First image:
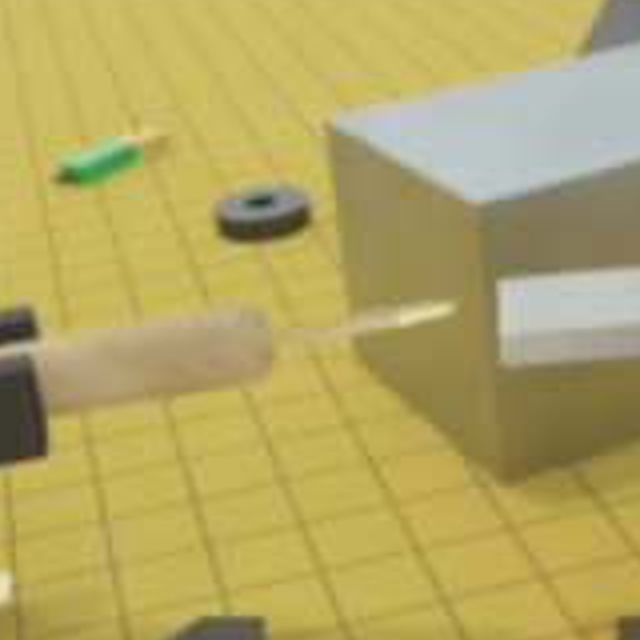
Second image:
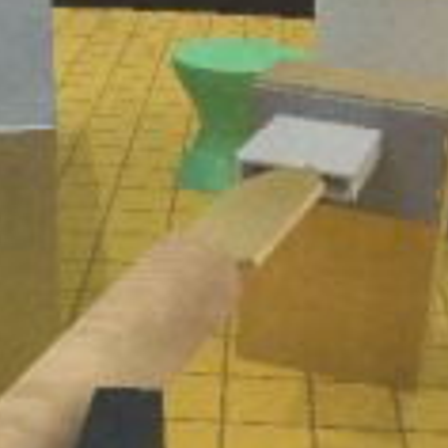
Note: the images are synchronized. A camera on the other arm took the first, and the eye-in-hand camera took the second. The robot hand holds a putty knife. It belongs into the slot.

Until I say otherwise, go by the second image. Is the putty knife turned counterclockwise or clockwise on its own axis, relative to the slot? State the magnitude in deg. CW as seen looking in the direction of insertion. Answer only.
counterclockwise, 18°
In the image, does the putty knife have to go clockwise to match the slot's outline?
Yes.
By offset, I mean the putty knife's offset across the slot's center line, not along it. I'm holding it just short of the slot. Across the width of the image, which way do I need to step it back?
To the left.
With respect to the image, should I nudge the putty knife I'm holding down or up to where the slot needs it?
down
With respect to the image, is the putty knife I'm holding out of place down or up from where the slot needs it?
up
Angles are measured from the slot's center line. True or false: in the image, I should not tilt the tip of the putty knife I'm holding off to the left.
False
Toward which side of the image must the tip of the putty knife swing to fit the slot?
Left
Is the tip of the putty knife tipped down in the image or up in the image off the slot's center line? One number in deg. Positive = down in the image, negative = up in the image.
-9
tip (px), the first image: (456, 305)
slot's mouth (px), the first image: (499, 322)
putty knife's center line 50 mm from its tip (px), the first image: (190, 353)
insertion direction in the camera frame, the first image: [0.99, -0.08, -0.07]
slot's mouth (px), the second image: (293, 178)
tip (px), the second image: (294, 168)
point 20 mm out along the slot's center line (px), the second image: (264, 214)
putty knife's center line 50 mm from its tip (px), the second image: (159, 313)
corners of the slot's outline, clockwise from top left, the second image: (241, 161), (347, 178), (345, 195), (240, 178)
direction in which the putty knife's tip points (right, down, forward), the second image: [0.42, -0.57, 0.71]
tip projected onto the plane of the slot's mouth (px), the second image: (303, 157)
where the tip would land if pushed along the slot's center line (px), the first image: (498, 301)
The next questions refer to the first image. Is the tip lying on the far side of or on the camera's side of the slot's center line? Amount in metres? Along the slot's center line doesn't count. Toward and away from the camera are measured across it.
camera's side, 0.0034 m
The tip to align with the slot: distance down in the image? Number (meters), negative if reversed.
+0.0035
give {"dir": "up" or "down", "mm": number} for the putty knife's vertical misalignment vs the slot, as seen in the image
{"dir": "up", "mm": 3.5}
